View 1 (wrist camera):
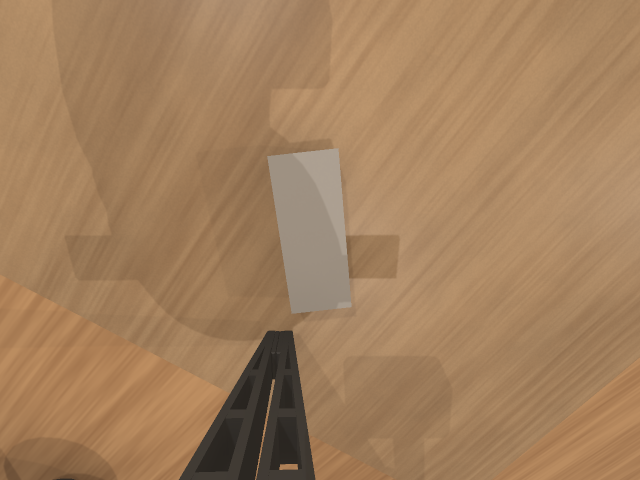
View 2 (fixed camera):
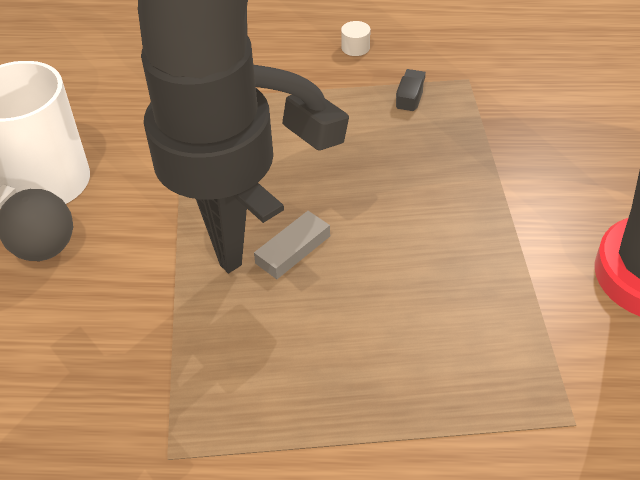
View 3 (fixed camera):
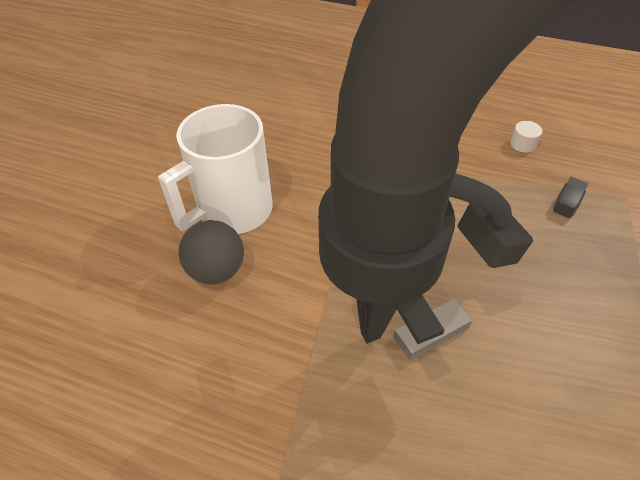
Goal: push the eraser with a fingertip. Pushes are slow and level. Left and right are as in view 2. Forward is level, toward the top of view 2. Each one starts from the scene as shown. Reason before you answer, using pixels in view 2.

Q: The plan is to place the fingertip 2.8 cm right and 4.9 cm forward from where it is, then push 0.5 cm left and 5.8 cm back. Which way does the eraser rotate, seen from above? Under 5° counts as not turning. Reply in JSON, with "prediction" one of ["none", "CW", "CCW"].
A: Center of mass: (292, 244)
Path: (270, 218) to (260, 274)
Looking along the push, its line passes 2.1 cm right of the center of mass.
Pushing on the right turns it counterclockwise.
Answer: {"prediction": "CCW"}

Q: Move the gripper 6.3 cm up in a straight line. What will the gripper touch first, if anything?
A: Path of the gripper's tip: (230, 265) to (221, 209)
Height above the table: 0.7 cm to 7.0 cm
Nothing is in the way.
Answer: Nothing

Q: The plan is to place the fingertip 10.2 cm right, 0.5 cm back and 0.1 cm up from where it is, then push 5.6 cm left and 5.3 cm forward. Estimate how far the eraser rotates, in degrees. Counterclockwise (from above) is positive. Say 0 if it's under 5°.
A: Center of mass: (292, 244)
Path: (363, 267) to (291, 217)
Looking along the push, its line passes 1.9 cm right of the center of mass.
Pushing on the right turns it counterclockwise.
Answer: 54

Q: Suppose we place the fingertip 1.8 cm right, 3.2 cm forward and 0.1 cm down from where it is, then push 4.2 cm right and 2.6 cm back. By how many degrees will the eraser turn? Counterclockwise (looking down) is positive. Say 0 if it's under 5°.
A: Center of mass: (292, 244)
Path: (256, 235) to (308, 259)
Looking along the push, its line passes 0.6 cm right of the center of mass.
Pushing on the right turns it counterclockwise.
Answer: 43

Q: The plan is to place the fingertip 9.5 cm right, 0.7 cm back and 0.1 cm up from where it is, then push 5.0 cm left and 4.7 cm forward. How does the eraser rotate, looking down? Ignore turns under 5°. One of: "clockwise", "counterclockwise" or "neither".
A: Center of mass: (292, 244)
Path: (354, 269) to (290, 225)
Looking along the push, its line passes 1.3 cm right of the center of mass.
Pushing on the right turns it counterclockwise.
Answer: counterclockwise
